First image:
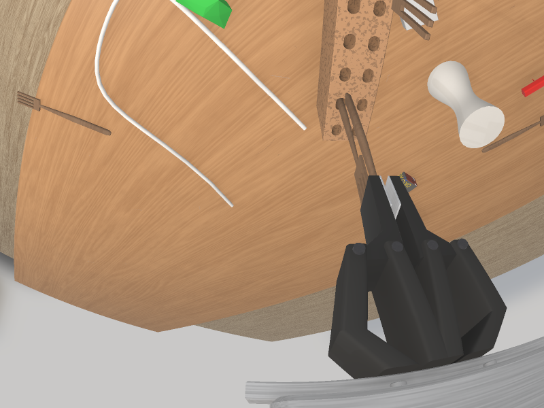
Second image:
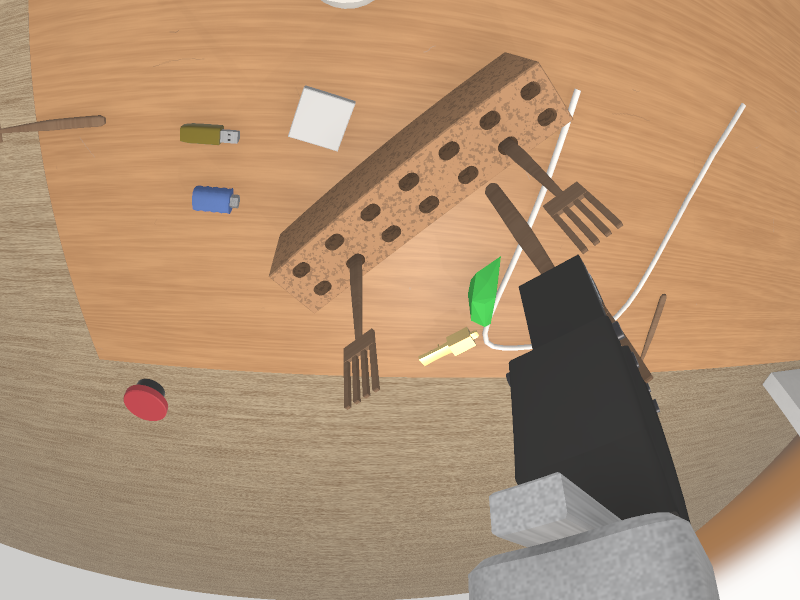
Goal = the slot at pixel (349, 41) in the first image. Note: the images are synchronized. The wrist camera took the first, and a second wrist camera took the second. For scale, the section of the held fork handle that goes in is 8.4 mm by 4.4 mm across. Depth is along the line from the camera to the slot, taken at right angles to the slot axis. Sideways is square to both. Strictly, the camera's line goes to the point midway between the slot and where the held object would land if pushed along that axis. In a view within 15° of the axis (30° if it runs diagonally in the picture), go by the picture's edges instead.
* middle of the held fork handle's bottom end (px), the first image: [346, 95]
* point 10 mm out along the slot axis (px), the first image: [352, 47]
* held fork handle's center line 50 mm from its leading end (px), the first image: [362, 140]
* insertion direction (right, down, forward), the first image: [0.00, -0.80, 0.60]
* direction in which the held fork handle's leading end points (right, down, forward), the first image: [0.00, -0.79, 0.61]
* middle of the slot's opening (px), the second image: [429, 204]
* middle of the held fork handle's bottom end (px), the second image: [489, 186]
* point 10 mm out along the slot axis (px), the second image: [432, 211]
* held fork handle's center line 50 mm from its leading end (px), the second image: [521, 230]
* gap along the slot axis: 22.5 mm
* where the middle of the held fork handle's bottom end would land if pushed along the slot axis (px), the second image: [478, 172]
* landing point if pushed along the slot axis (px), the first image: [341, 80]
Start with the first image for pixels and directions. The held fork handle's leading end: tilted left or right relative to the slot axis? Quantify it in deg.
0 degrees
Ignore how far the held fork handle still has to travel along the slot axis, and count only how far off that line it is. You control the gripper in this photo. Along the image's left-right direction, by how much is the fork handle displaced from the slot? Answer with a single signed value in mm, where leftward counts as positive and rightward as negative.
+18.1 mm
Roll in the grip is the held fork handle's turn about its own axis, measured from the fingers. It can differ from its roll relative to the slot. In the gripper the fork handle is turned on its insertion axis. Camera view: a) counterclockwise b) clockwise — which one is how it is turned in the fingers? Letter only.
a
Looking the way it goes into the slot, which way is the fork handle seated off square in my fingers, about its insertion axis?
Counterclockwise
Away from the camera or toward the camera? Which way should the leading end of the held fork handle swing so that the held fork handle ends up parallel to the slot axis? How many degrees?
0 degrees
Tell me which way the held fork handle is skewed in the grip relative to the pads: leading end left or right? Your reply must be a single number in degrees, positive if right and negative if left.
-1
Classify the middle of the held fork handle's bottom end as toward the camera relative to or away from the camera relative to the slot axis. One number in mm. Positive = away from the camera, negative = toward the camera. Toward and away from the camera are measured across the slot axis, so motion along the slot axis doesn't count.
29.0
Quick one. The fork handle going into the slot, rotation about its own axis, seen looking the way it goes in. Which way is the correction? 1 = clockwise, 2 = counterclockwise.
1
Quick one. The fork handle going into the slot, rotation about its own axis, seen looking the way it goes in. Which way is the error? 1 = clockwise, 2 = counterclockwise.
2
